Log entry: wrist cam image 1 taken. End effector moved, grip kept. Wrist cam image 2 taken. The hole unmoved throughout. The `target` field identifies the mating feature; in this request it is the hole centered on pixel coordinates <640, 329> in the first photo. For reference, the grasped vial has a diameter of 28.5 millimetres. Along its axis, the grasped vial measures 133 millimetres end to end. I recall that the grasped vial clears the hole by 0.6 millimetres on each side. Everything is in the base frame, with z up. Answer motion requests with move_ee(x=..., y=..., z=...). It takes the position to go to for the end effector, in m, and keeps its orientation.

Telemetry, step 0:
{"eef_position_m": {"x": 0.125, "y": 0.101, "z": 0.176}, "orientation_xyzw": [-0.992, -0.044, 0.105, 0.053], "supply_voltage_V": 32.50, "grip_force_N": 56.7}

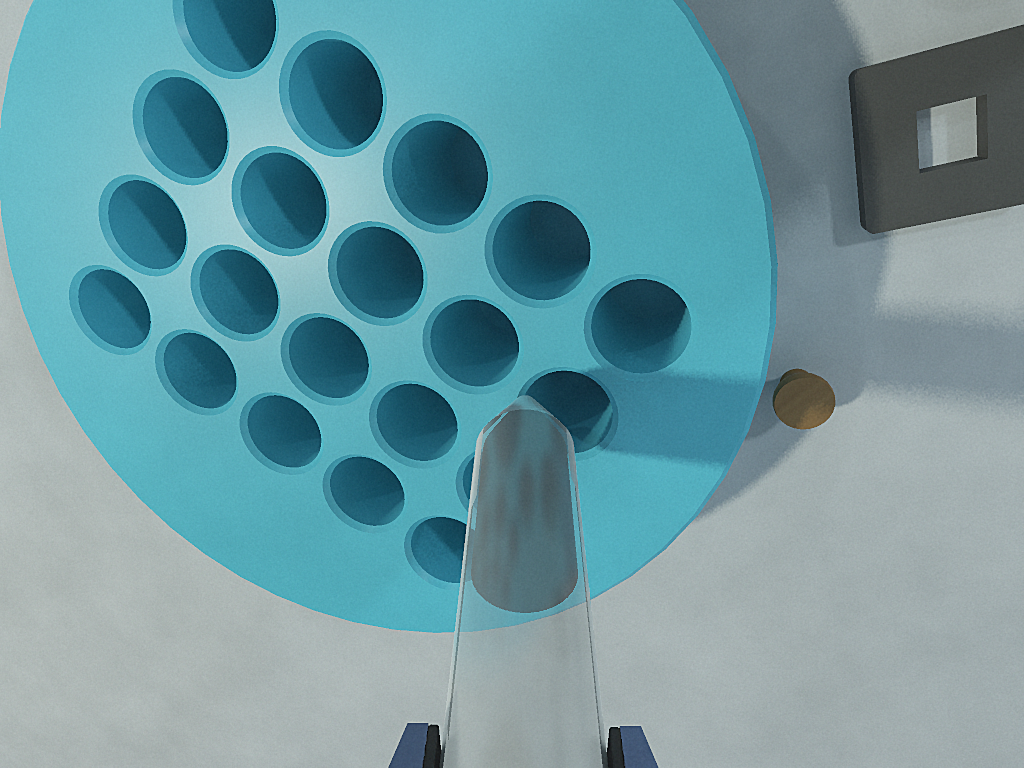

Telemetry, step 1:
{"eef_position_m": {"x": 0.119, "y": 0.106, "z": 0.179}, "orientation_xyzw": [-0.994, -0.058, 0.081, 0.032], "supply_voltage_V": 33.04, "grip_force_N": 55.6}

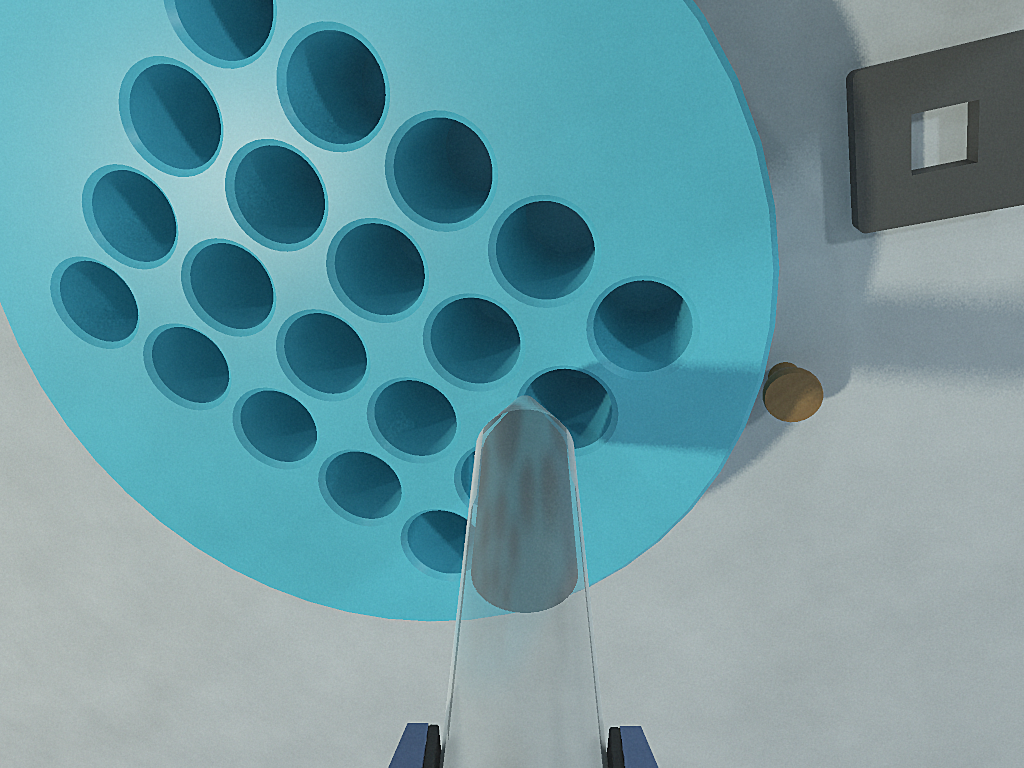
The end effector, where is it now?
{"x": 0.119, "y": 0.106, "z": 0.179}
